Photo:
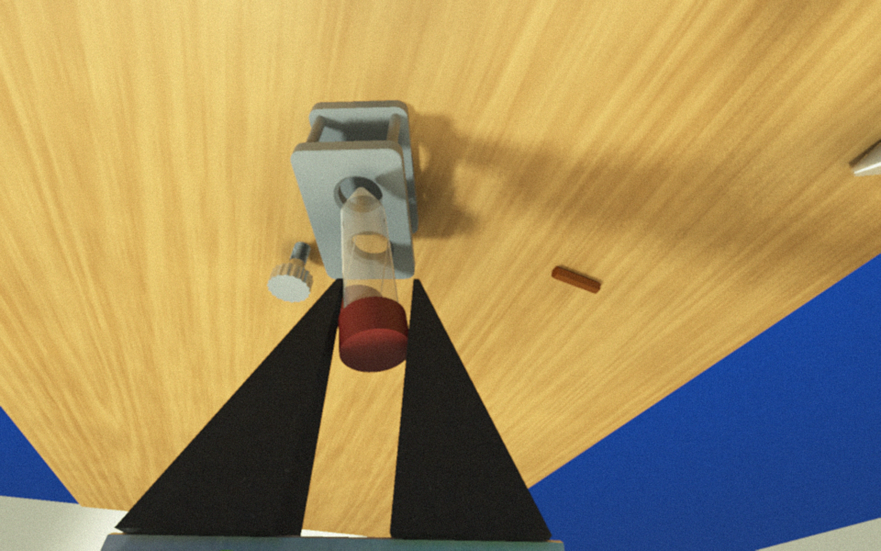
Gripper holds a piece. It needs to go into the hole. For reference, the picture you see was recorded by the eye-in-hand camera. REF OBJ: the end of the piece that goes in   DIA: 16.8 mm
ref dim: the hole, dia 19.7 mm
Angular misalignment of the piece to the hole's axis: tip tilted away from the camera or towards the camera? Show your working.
If it were straight, the piece would be seen about 38° from end-on
It's seen about 33° from end-on
Its rear end leans 38 - 33 = 5° towards the camera, so its tip points away from the camera
Answer: Away

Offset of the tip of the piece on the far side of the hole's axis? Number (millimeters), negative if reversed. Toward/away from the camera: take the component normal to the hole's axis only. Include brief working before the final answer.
Tip at (361, 191), hole at (360, 197)
Gap along the axis ≈ 11.2 mm
Pushed straight in, it lands at (364, 175)
Its miss has a component of 22.6 px towards the camera
Scale that way ≈ 1.86 px/mm
Offset = 22.6 / 1.86 = 12.2 mm
Answer: -12.2

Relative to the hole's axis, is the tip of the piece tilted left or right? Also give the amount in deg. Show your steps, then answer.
Tip at (361, 191)
50 mm back along its center line: (368, 277)
If it were straight, that would be at (340, 283)
The difference has a component of 26.3 px right
At about 3.09 px/mm, that's 26.3 / 3.09 = 8.5 mm
Its rear end leans asin(8.5 / 50) = 10° that way, so its tip points left
Answer: Left, 10°

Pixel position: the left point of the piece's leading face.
(355, 190)

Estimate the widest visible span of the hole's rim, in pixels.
45 px

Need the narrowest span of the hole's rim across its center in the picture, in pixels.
35 px

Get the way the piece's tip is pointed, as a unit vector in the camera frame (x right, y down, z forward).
[-0.18, -0.69, 0.70]
